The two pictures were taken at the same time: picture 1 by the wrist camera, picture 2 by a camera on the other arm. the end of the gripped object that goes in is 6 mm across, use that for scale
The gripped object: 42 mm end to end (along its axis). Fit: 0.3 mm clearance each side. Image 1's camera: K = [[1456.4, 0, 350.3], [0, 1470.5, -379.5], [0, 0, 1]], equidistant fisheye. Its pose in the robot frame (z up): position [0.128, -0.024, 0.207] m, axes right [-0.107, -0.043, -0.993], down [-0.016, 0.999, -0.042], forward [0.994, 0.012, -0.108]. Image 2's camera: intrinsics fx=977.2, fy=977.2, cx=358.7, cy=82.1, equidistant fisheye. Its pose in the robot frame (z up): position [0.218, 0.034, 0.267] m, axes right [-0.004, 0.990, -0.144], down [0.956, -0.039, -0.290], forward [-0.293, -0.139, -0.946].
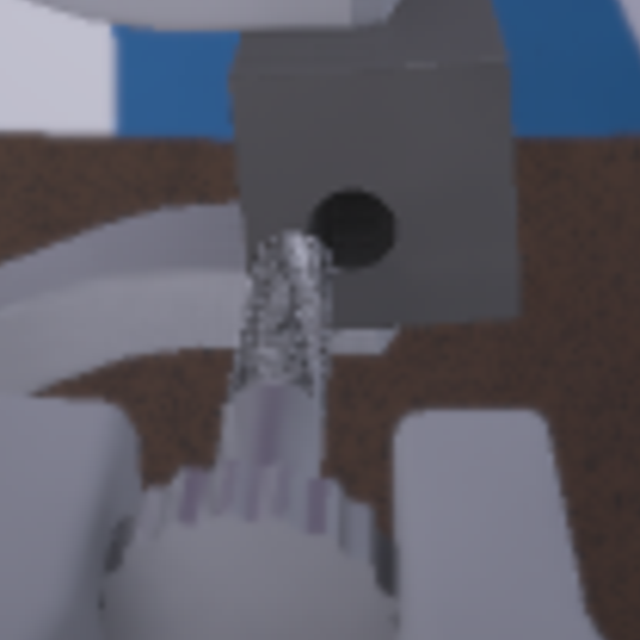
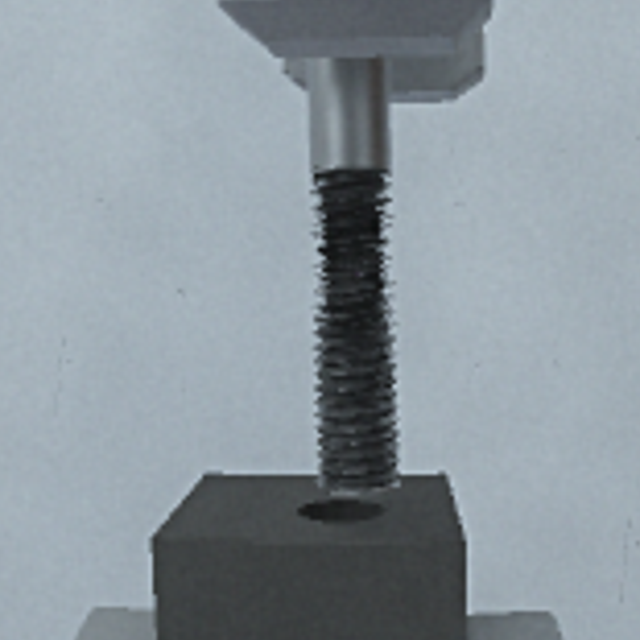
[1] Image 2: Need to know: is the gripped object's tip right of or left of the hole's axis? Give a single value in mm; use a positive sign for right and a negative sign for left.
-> 1.3
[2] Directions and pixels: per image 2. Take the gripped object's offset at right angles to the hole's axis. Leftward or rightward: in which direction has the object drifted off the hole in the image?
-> Rightward
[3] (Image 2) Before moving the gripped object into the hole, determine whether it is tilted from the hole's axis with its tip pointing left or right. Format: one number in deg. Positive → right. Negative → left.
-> 1
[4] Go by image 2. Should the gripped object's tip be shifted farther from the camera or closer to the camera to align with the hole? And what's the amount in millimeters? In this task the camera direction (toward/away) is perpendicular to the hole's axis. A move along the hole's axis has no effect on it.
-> Farther, 4.4 mm
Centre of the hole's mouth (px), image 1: x=352, y=230
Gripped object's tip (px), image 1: x=293, y=267
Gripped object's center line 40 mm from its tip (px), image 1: x=250, y=604
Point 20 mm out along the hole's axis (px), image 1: x=347, y=360
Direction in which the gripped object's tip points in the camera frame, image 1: [0.02, 0.00, 1.00]
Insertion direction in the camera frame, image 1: [0.02, -0.01, 1.00]
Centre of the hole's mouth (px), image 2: x=341, y=510
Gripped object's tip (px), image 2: x=358, y=486
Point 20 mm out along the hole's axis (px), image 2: x=337, y=246
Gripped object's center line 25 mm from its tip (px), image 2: x=349, y=132
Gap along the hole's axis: 2.9 mm
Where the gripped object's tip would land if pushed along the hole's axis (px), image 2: x=359, y=526
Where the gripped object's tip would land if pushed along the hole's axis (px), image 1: x=295, y=250
